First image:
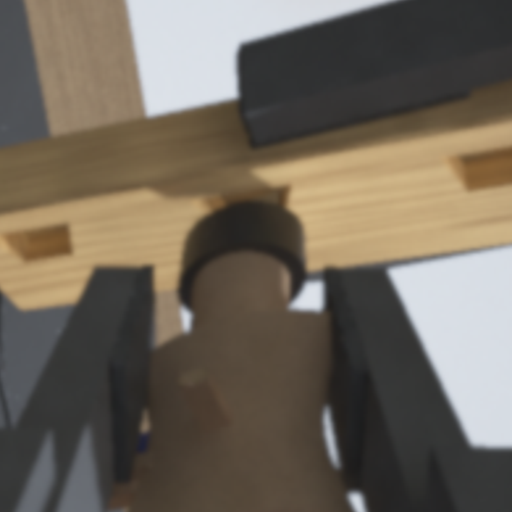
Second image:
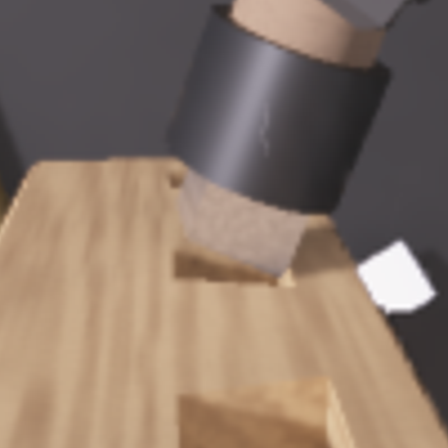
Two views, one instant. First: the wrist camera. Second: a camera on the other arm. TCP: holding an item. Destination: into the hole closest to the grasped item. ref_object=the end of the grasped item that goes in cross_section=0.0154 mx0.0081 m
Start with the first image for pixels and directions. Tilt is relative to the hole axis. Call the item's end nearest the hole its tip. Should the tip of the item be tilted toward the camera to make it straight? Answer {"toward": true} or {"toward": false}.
{"toward": true}
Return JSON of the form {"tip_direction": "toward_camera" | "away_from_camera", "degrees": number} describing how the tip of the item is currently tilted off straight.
{"tip_direction": "away_from_camera", "degrees": 21}
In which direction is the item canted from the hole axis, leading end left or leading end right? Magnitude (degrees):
right, 1°
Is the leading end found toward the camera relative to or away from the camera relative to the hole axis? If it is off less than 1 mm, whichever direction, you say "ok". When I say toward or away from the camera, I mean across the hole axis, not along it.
ok
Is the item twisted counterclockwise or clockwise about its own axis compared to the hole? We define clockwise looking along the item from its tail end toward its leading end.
counterclockwise
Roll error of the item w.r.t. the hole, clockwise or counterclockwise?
counterclockwise
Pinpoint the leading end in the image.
(243, 222)
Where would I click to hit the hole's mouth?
(247, 209)
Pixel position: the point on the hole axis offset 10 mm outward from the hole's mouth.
(246, 258)
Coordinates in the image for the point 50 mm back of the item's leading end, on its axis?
(232, 440)
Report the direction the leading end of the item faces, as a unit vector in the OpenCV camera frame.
[0.13, -0.60, 0.79]
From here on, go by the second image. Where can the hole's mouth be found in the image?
(229, 262)
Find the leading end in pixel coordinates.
(224, 236)
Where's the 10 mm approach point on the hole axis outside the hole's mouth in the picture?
(228, 148)
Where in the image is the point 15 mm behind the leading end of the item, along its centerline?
(287, 72)
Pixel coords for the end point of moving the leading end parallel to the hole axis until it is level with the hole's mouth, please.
(224, 260)
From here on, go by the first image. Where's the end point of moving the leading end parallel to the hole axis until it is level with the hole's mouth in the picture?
(243, 212)
